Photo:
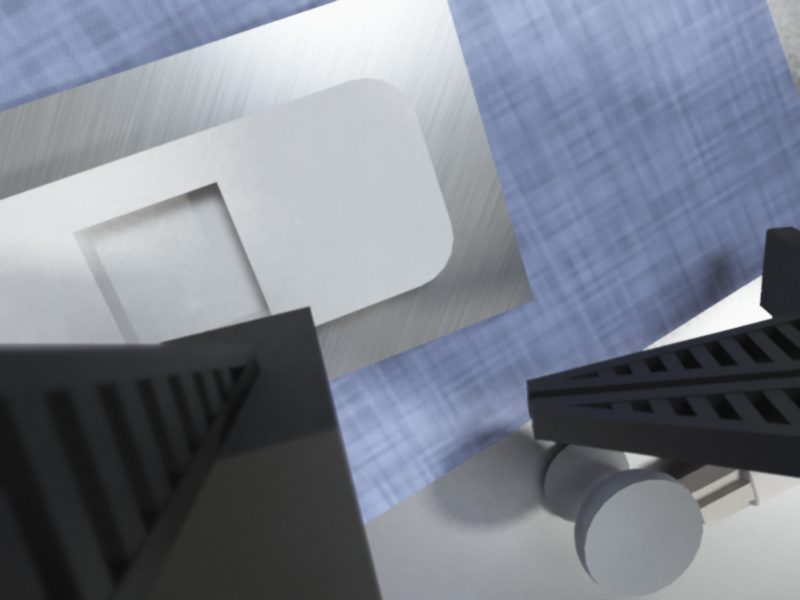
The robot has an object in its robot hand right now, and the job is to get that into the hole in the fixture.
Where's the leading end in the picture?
(255, 391)
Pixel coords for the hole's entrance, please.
(176, 275)
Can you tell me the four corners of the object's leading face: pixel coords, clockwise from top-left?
(160, 341), (310, 305), (342, 437), (202, 476)
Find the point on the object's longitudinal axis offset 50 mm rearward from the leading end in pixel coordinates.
(240, 567)
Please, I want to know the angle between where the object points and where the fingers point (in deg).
10°
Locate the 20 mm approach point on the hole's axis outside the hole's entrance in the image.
(157, 296)
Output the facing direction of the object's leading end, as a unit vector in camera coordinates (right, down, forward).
[-0.19, -0.21, 0.96]
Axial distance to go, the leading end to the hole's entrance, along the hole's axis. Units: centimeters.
Unclear when looking along the axis: roughly 1.00 to 2.40 cm. A side view would settle it.
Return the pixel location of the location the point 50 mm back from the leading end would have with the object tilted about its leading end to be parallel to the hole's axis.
(240, 567)
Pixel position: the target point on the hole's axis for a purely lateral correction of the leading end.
(161, 292)
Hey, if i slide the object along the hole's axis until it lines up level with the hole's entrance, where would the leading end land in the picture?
(257, 363)
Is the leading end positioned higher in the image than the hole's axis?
no
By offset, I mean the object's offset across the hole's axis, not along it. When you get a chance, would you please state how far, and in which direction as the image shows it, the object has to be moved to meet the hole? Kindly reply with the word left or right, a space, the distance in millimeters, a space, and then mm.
left 14.2 mm
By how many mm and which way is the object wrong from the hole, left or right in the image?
14.2 mm right
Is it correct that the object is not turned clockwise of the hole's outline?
No
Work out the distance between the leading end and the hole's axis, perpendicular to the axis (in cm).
2.31 cm
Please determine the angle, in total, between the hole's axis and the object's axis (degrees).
0°
